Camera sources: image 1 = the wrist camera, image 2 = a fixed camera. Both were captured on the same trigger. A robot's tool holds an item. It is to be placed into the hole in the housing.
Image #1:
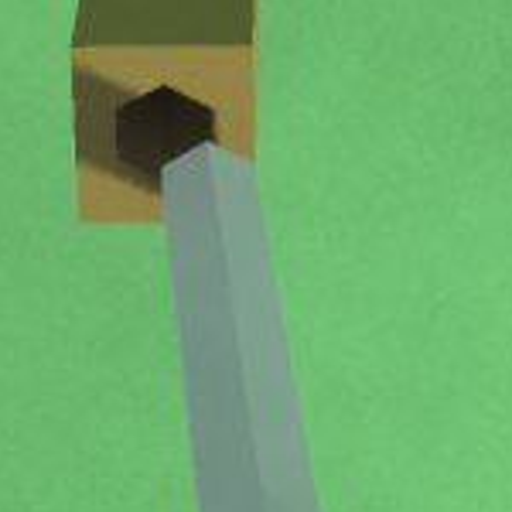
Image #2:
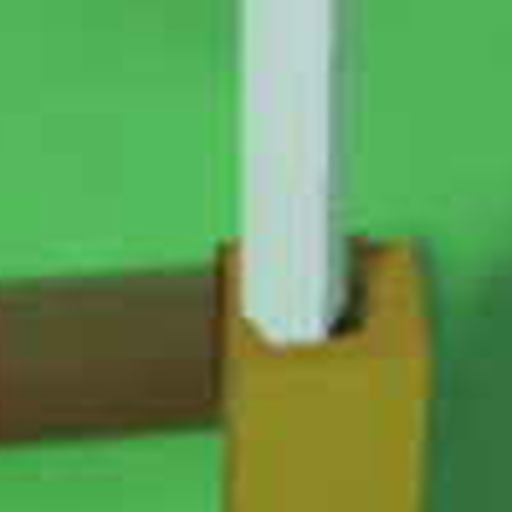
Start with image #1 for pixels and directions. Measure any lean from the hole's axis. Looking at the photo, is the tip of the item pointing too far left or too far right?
It's pointing too far left.
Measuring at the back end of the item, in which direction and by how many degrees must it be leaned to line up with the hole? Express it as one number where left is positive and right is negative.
+6°
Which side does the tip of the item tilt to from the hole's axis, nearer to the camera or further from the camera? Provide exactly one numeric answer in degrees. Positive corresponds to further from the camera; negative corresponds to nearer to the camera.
-1
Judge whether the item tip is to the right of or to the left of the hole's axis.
right
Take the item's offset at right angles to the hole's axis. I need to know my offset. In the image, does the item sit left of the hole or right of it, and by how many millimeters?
Right of it, 3.5 mm
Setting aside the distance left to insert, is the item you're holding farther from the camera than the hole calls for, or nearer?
Farther
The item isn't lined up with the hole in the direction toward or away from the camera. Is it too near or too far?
Too far
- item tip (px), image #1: [208, 186]
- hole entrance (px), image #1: [164, 136]
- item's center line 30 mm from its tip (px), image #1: [243, 418]
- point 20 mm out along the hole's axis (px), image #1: [151, 268]
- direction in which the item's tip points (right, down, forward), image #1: [-0.11, -0.47, 0.88]
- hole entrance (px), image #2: [327, 301]
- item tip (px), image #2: [293, 309]
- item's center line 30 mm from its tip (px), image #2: [297, 29]
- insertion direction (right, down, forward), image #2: [-0.05, 0.85, 0.53]
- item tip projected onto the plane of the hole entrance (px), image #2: [292, 332]
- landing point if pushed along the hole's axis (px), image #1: [208, 171]
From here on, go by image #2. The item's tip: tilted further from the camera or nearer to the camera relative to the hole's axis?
further
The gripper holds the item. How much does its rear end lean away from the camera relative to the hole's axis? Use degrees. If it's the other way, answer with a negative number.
-6
